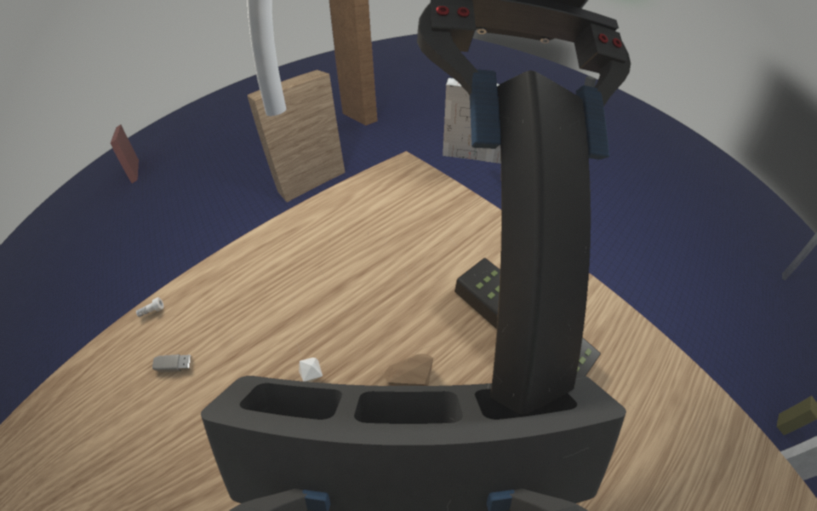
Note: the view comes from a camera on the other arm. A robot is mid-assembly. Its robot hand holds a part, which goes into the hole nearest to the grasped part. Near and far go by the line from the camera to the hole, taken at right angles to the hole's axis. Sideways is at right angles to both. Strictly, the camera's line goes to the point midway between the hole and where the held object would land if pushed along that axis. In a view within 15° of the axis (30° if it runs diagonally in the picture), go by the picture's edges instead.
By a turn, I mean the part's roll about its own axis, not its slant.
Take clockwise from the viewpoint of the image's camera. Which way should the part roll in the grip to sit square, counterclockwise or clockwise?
clockwise
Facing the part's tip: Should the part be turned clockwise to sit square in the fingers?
no
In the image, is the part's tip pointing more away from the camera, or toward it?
away
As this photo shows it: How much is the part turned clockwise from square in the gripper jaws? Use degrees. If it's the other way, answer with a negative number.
-28
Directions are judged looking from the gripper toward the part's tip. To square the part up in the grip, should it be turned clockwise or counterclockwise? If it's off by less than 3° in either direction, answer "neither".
clockwise
